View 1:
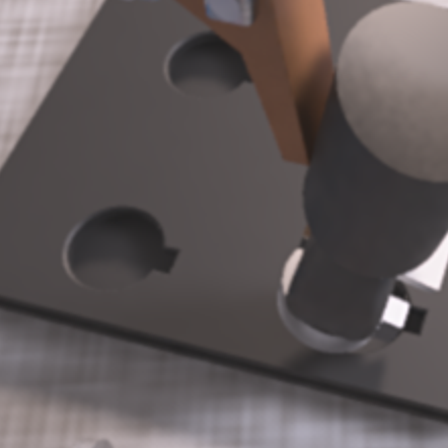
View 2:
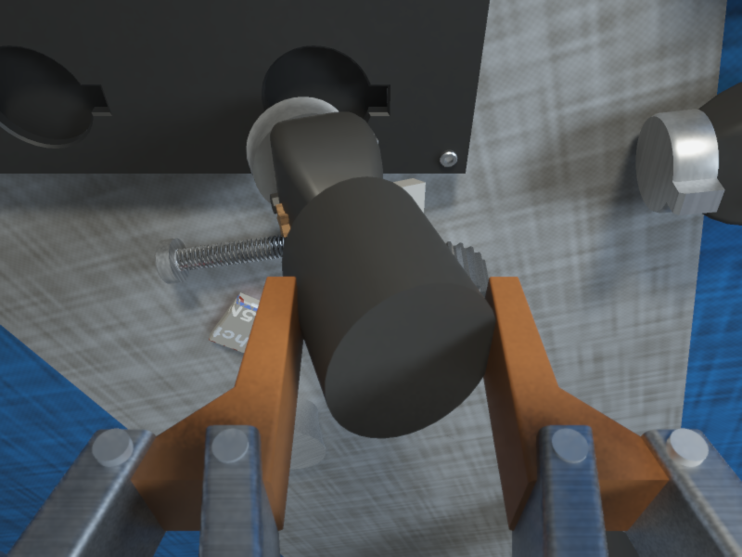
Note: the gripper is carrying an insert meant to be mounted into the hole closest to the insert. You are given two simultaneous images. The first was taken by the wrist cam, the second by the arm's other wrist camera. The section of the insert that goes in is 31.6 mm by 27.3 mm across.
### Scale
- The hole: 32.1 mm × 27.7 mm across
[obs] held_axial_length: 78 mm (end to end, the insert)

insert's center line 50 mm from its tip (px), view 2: (359, 264)
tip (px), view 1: (329, 306)
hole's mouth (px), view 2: (317, 100)
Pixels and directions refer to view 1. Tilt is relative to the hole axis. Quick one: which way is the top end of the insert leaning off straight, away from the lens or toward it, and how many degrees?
Toward the lens, 6°
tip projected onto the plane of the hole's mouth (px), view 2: (301, 124)
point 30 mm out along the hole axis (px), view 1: (347, 243)
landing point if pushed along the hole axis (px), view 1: (334, 325)
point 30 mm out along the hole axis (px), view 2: (309, 167)
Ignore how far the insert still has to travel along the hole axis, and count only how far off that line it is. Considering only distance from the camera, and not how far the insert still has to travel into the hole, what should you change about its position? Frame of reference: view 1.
Move it farther from the camera
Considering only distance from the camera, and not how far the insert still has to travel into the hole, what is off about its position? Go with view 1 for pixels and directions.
It is too close to the camera
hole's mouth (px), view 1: (358, 307)
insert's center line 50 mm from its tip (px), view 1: (382, 191)
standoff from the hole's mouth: 10.1 mm
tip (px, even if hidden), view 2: (298, 145)
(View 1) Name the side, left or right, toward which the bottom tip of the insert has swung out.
left
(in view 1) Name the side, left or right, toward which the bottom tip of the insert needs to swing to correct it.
right
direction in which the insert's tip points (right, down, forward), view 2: [-0.33, -0.63, 0.71]
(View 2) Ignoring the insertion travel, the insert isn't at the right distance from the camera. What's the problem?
It's too far from the camera.
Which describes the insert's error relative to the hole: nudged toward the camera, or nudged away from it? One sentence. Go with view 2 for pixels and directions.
It's nudged away from the camera.
